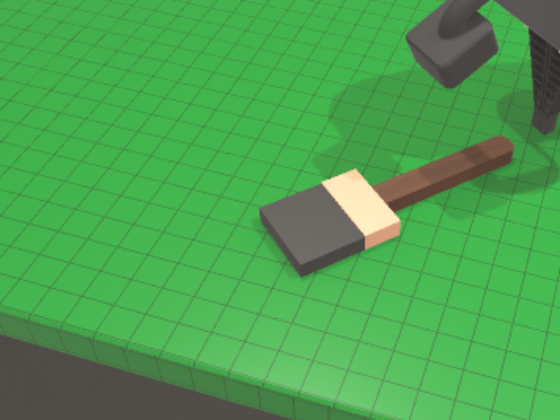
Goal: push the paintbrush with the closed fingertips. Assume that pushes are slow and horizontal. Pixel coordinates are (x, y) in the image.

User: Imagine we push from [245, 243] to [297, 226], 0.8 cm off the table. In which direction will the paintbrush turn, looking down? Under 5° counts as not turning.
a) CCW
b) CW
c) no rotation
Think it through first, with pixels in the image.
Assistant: In the image, it goes mostly right.
The center of mass is at [374, 202].
The push's line passes through the center of mass.
Pushing right, through the center of mass, slides it with almost no turn.
Answer: c
